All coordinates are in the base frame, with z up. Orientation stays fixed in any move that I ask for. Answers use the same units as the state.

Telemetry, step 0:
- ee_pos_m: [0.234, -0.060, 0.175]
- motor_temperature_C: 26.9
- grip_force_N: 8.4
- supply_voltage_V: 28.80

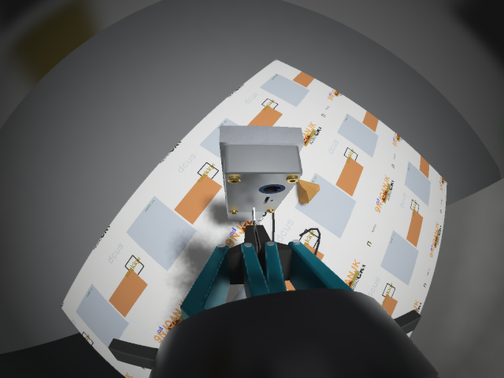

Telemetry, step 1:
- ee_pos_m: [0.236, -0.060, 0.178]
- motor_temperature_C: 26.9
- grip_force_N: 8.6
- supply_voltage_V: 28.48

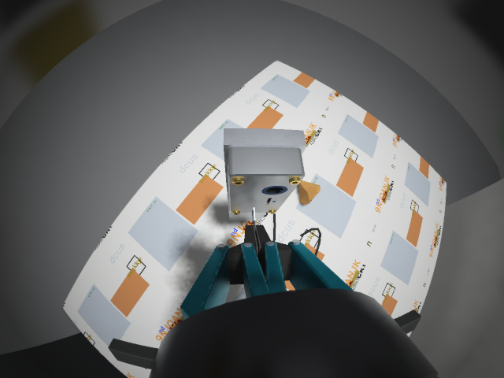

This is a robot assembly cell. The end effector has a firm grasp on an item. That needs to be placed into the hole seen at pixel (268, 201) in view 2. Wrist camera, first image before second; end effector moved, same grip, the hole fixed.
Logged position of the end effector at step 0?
[0.234, -0.060, 0.175]
